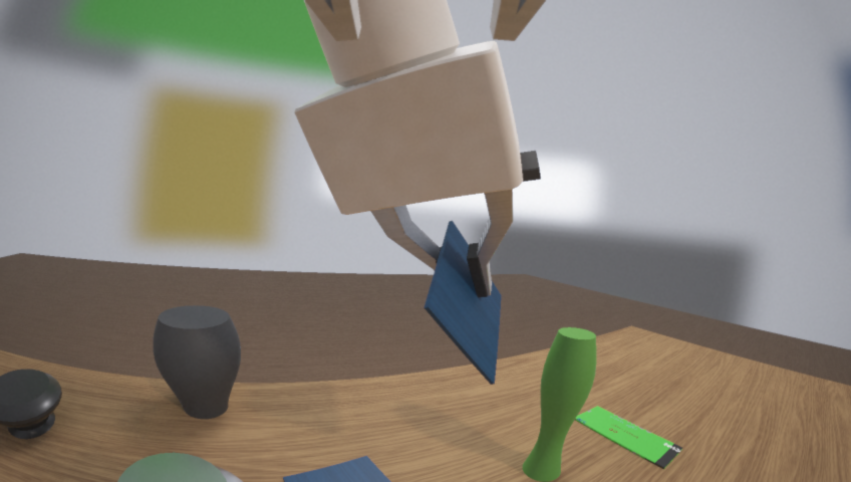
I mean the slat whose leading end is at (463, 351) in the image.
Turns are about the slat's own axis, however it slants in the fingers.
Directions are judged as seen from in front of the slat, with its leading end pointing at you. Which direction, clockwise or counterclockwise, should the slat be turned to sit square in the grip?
Clockwise
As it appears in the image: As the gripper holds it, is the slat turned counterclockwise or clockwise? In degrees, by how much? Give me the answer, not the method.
Counterclockwise, 17 degrees
